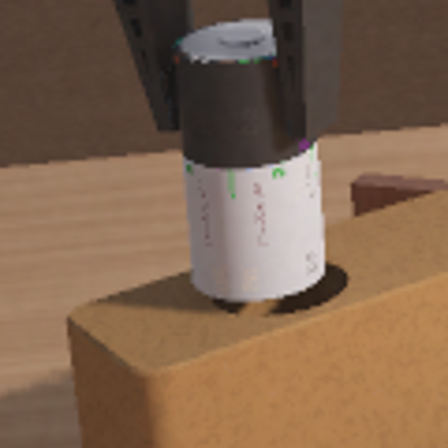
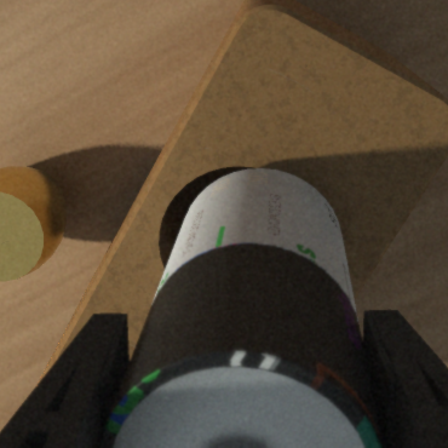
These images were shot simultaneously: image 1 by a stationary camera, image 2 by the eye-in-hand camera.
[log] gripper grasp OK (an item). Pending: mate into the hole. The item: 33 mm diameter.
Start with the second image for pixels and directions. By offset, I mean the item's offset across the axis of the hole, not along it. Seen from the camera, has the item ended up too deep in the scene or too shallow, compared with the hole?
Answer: Too shallow
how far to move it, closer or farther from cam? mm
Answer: farther, 1.8 mm
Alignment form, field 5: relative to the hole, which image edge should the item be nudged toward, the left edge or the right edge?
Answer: Left edge
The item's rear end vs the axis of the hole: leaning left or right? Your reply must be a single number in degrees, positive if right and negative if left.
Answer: -2
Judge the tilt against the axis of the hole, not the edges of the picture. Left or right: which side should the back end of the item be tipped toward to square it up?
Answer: Right
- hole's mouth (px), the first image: (279, 287)
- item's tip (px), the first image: (259, 273)
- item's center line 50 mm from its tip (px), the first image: (244, 82)
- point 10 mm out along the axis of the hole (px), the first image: (275, 249)
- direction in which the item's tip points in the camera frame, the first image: [0.04, 0.98, 0.21]
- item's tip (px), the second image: (261, 244)
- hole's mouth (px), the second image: (239, 244)
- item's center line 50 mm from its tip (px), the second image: (245, 416)
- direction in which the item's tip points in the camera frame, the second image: [0.07, -0.20, 0.98]
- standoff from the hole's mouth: 3.8 mm
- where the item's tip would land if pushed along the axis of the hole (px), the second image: (261, 236)
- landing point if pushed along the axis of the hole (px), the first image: (260, 287)
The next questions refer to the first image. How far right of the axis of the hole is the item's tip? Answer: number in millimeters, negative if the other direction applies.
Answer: -4.6
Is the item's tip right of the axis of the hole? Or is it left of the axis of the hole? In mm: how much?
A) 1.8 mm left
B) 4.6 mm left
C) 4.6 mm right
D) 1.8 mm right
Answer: B
